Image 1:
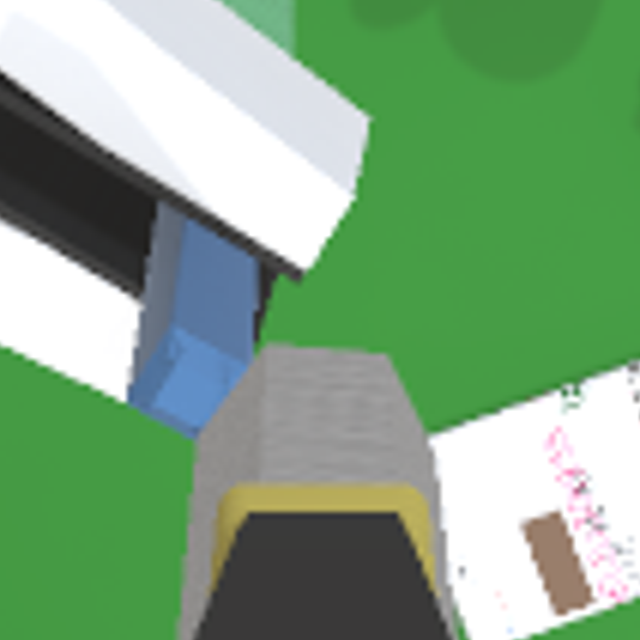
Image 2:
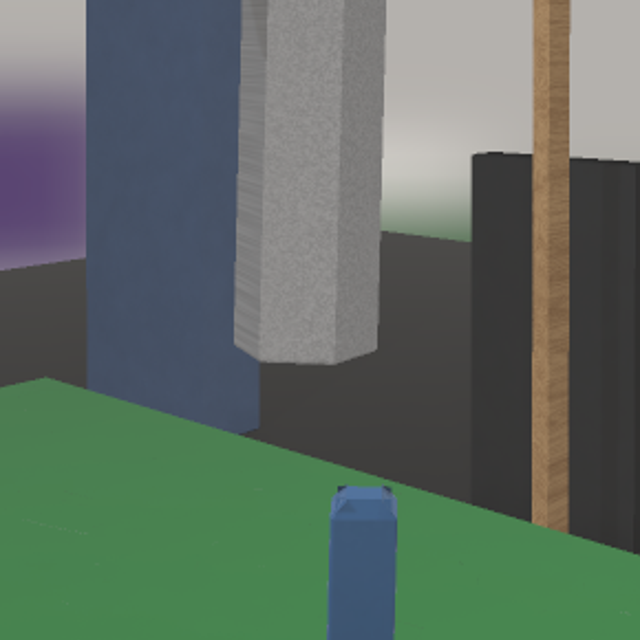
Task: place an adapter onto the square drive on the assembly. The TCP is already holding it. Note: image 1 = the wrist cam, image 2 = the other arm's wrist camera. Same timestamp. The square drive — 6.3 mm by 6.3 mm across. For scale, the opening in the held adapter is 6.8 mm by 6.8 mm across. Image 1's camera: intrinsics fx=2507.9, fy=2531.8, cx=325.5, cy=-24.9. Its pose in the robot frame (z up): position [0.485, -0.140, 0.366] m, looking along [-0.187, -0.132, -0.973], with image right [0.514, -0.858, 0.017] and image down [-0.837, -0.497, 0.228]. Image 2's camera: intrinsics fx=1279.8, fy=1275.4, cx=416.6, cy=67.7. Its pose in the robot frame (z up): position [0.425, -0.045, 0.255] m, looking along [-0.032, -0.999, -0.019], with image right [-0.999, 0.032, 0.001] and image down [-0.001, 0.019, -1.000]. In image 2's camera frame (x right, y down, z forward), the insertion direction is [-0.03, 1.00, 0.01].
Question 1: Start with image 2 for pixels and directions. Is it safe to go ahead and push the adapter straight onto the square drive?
Not yet. Twist the adapter 26 degrees clockwise, as seen from its tail end. Move the adapter 6.2 mm right and 6.2 mm towards the camera. Then slide it straight on.
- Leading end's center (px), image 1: x=317, y=444
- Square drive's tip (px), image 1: x=187, y=395
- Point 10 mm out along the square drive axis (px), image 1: x=180, y=462
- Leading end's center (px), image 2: x=305, y=348
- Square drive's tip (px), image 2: x=364, y=492
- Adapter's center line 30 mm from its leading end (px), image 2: x=312, y=51
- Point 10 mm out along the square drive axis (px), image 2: x=367, y=389
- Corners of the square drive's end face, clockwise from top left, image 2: x=338, y=483, x=391, y=484, x=391, y=502, x=336, y=501
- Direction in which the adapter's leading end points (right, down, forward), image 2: [-0.03, 1.00, 0.01]
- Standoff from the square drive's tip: 12.4 mm
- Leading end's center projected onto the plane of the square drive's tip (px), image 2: x=302, y=470
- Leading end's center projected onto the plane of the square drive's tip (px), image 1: x=316, y=361
